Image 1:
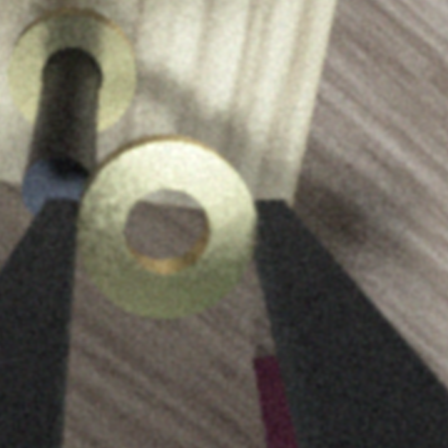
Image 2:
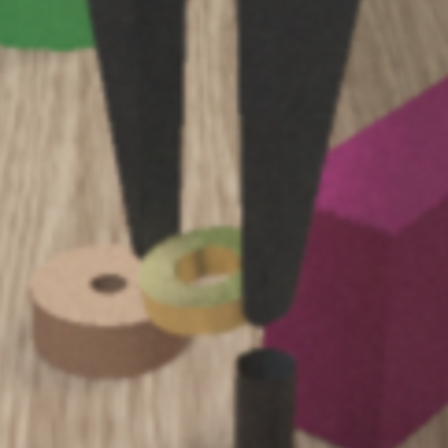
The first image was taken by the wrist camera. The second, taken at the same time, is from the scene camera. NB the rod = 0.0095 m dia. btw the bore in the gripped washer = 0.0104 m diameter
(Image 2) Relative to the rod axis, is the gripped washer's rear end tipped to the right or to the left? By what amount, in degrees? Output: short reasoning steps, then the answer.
Leading end at (212,294)
10 mm back along its center line: (202,241)
If it were straight, that would be at (212,238)
The difference has a component of 10.7 px to the left
At about 6.61 px/mm, that's 10.7 / 6.61 = 1.6 mm
Its rear end leans asin(1.6 / 10) = 9° that way, so its leading end points to the right
=> 9° left
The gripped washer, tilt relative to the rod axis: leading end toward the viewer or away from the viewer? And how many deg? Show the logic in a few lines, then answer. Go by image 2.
Leading end at (212,294)
10 mm back along its center line: (202,241)
If it were straight, that would be at (212,238)
The difference has a component of 2.6 px toward the viewer
At about 3.27 px/mm, that's 2.6 / 3.27 = 0.8 mm
Its rear end leans asin(0.8 / 10) = 5° that way, so its leading end points away from the viewer
=> 5° away
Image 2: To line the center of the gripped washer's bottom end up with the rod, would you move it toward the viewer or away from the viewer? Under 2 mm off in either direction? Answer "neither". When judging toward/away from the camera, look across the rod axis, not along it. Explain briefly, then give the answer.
Image 2: leading end at (212,294), rod at (265,364)
Image 1: leading end at (162,218), rod at (58,190)
Let g be the gap along the axis, d the offset away from image 2's camera, and s the offset to the right in image 2
s ≈ -8.3 mm
In image 2 it looks 10.5 mm out along the axis: 0.84 g + 0.54 d + 0.01 s = 10.5
In image 1 it looks 13.2 mm across the axis (right is positive): 0.8 d - 0.6 s = 13.2
Solving: g = 6.0 mm, d = 10.3 mm
=> Toward
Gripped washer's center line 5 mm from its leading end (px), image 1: (166,230)
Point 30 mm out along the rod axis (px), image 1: (43,309)
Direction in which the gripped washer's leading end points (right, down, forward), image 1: [-0.06, -0.09, 0.99]
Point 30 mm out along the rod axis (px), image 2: (270,189)
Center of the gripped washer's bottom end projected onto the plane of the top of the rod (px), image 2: (212,327)
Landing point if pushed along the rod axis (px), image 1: (161,199)
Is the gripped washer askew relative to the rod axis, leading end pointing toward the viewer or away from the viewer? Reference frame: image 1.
Away
